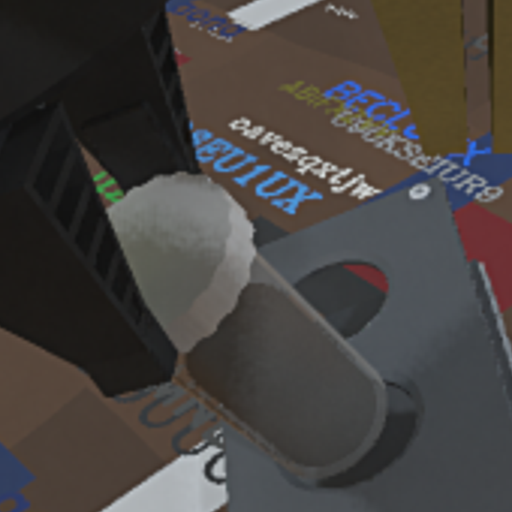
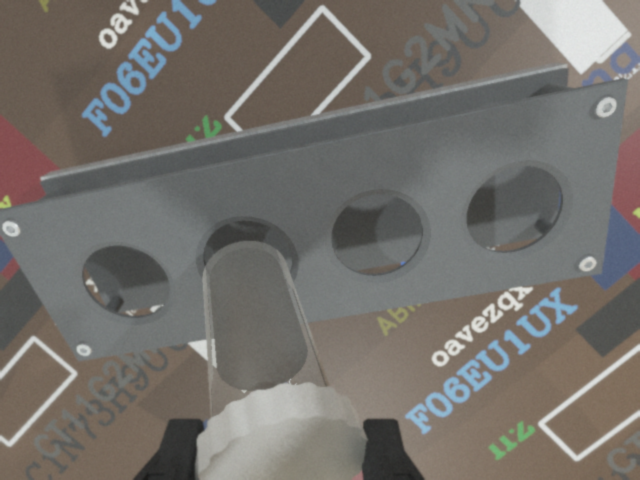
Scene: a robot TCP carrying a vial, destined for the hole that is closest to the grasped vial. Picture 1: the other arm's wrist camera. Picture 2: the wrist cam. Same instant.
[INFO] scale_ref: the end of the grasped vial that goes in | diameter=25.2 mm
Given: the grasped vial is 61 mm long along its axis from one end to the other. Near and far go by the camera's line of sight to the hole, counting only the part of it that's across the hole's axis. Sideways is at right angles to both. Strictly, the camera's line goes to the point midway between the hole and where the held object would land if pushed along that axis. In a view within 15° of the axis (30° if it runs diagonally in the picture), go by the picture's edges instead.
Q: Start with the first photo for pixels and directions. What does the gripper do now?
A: Tilt the vial's tail end 11° to the right and 10° away from the viewer, pivoting on its leading end. Shift the vial 2.0 mm to the right and 1.3 mm toward the viewer. Then push it straight in.
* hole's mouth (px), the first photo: (347,427)
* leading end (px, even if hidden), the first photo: (330,419)
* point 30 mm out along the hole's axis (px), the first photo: (283,320)
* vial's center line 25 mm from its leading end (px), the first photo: (263,360)
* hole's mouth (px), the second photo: (247,263)
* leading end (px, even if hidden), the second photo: (245,275)
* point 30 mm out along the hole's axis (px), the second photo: (231,326)
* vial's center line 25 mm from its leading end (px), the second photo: (257,333)
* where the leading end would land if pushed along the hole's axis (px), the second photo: (247,269)
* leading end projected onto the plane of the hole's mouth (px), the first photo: (336,429)

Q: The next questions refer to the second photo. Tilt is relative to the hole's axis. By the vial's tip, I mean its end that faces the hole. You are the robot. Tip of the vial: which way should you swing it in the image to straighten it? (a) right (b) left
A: a

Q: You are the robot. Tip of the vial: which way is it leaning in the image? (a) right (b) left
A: b
